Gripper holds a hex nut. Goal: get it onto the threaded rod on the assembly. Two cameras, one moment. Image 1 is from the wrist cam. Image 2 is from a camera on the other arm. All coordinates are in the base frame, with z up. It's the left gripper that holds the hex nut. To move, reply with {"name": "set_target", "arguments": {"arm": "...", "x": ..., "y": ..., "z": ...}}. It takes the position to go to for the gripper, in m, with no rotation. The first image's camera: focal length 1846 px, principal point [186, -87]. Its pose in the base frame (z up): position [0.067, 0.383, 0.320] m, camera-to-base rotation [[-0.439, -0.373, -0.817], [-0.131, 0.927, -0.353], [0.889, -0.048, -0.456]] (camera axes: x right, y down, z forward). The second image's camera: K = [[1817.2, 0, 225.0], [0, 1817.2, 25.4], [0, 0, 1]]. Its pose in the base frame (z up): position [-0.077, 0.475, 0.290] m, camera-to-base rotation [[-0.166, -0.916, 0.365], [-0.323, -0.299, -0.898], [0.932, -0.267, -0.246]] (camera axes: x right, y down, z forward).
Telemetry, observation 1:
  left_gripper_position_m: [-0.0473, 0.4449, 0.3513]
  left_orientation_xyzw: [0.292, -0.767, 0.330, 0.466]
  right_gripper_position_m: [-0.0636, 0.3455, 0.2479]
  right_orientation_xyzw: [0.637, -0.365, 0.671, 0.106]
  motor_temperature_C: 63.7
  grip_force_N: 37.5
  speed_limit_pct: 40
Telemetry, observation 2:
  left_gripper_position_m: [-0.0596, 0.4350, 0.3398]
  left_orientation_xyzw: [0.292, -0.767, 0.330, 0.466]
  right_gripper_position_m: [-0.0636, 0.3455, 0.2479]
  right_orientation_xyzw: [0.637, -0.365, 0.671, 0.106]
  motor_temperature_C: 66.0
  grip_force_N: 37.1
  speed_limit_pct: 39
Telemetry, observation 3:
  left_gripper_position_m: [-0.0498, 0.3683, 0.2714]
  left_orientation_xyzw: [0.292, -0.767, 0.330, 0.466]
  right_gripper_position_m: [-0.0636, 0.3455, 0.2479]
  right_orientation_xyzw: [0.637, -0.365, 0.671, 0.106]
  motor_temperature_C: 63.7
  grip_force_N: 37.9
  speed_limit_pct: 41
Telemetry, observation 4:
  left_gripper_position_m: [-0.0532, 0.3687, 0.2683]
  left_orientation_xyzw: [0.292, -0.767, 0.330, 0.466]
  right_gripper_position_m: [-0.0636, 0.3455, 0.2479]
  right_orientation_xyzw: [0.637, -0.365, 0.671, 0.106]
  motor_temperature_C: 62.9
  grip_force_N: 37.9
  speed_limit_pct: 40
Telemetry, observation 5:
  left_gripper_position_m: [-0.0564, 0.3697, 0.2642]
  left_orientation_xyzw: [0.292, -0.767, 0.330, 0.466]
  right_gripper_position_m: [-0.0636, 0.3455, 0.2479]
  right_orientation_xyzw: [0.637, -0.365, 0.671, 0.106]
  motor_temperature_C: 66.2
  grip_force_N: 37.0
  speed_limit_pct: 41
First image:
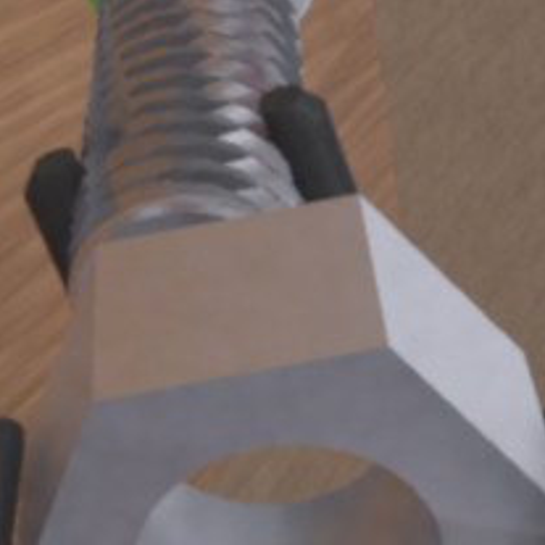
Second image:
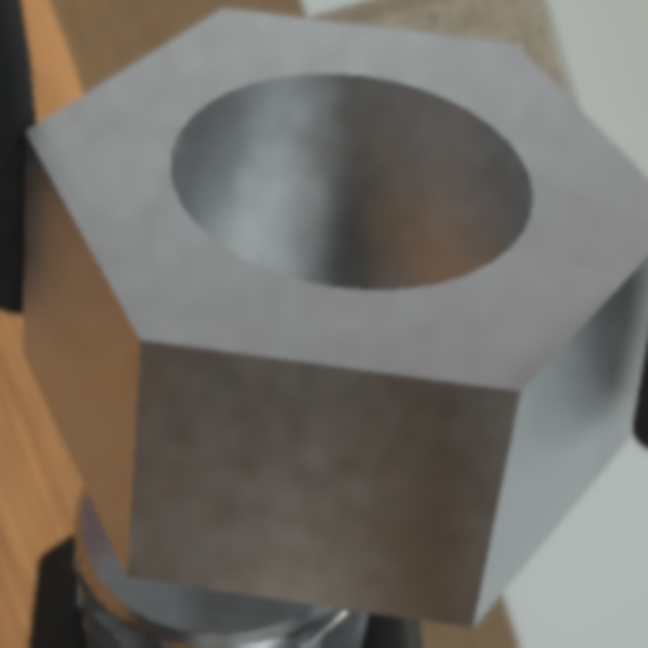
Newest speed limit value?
41%
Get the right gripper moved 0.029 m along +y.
{"name": "set_target", "arguments": {"arm": "right", "x": -0.0636, "y": 0.3745, "z": 0.2479}}
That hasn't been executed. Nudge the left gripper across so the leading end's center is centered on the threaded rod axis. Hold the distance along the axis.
{"name": "set_target", "arguments": {"arm": "left", "x": -0.0548, "y": 0.3713, "z": 0.2583}}
